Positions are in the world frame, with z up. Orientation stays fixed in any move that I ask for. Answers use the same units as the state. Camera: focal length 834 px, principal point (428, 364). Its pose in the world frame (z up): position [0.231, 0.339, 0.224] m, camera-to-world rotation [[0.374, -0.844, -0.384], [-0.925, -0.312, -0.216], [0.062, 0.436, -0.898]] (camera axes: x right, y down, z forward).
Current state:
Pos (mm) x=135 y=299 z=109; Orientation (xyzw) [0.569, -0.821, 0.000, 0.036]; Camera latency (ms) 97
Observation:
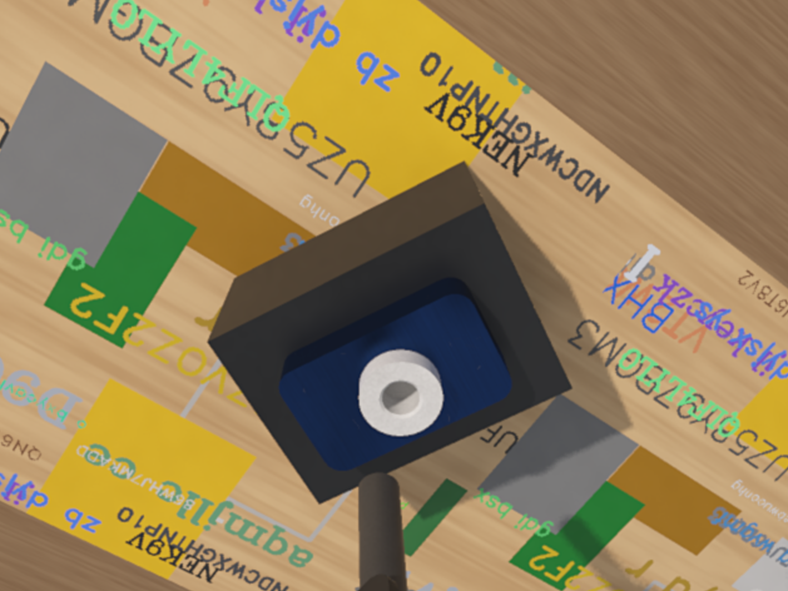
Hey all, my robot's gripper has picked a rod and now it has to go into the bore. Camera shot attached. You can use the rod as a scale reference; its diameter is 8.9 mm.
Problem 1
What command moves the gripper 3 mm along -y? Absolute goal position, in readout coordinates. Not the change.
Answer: x=135 y=296 z=109
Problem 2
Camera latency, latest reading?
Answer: 97 ms
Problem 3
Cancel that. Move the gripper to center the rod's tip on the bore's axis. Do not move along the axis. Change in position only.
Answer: x=7 y=-3 z=0
